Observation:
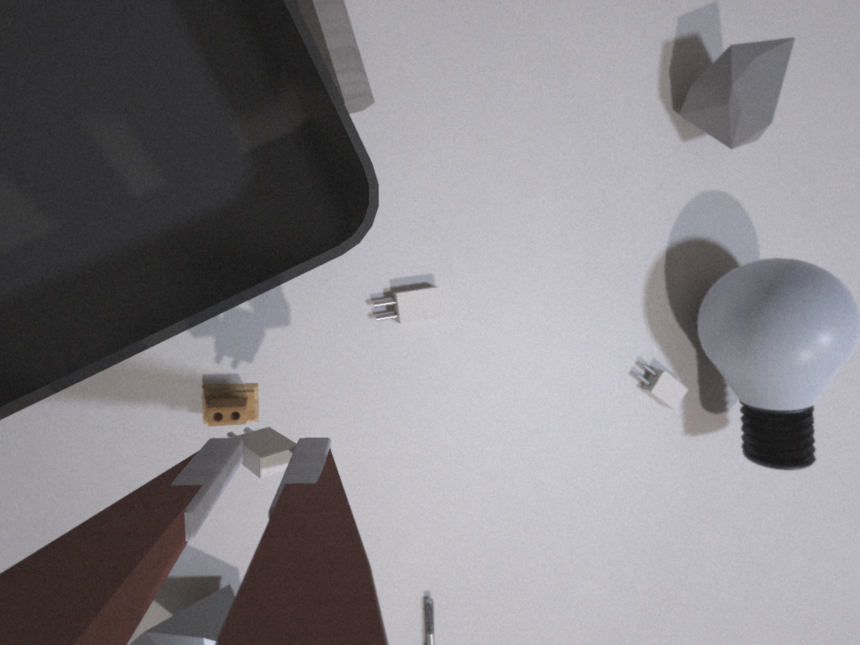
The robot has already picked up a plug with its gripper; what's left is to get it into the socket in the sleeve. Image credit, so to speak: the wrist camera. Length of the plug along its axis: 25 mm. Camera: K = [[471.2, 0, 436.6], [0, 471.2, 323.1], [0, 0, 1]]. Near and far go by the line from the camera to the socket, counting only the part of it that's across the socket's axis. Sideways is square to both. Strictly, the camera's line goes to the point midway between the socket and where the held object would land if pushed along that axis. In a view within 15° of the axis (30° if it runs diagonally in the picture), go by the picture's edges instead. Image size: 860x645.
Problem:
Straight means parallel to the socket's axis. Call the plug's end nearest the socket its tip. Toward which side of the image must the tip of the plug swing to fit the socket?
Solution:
Right
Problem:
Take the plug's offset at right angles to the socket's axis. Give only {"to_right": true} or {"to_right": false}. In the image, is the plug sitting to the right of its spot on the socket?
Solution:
{"to_right": true}
